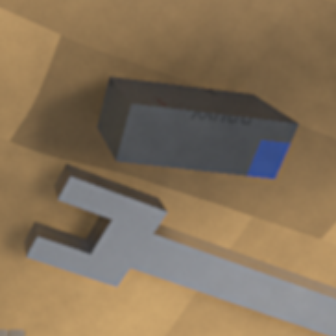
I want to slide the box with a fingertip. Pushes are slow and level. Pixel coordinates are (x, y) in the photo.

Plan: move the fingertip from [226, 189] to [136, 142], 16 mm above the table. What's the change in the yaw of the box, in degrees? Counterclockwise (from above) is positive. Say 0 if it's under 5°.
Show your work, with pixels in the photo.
In the photo, it goes mostly left.
The center of mass is at [188, 125].
The push's line passes below the center of mass.
Pushing left, below the center of mass, turns it clockwise.
Answer: -11
